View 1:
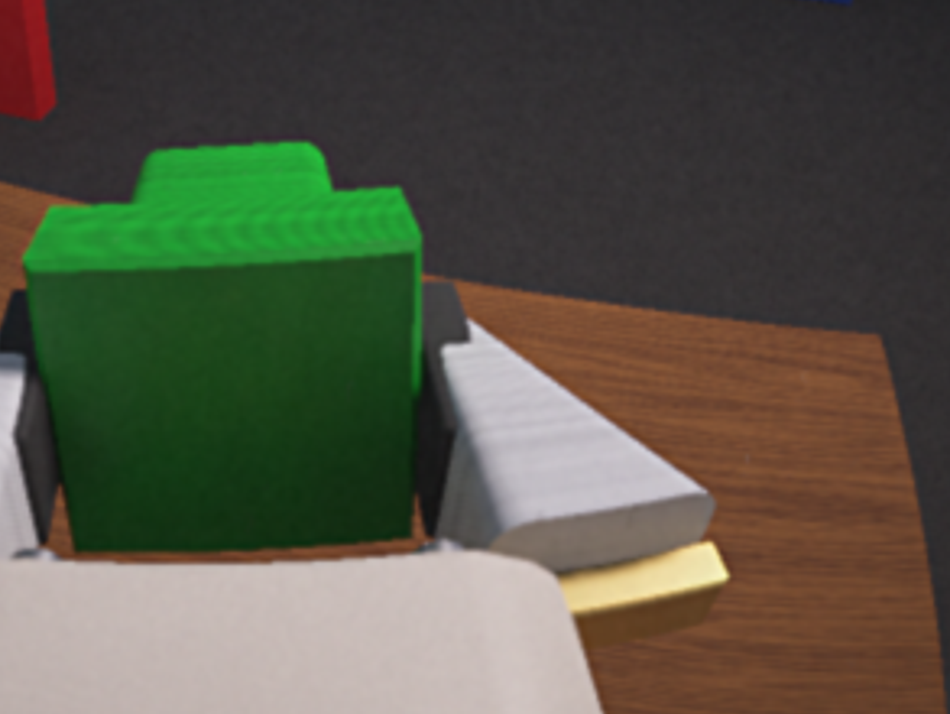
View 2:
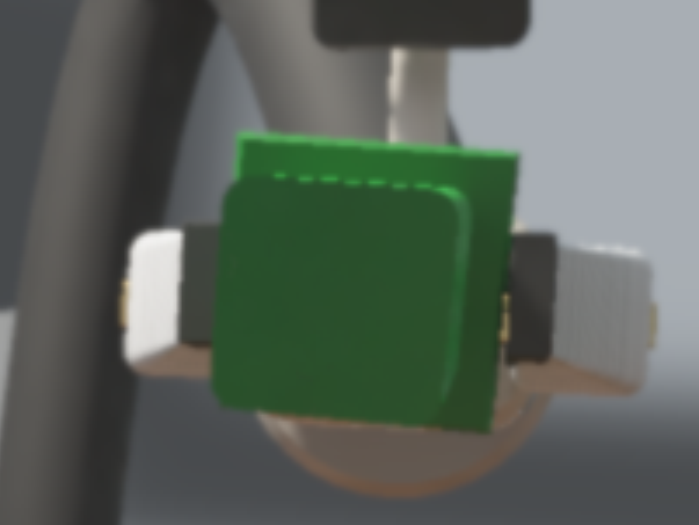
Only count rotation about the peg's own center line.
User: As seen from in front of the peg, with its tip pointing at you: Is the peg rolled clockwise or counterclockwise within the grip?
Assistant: Clockwise
